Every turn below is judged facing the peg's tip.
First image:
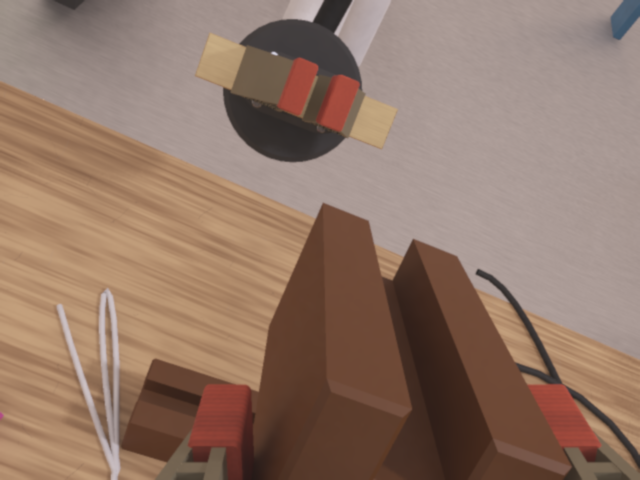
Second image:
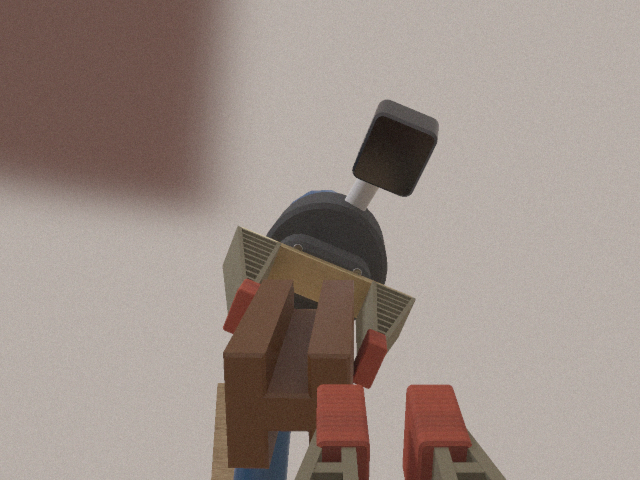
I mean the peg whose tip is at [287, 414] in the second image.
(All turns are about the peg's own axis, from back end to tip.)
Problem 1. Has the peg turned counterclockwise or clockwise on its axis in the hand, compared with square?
Counterclockwise

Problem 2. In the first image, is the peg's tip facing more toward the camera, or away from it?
Away

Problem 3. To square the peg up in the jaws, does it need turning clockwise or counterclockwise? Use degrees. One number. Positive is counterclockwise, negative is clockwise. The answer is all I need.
-23
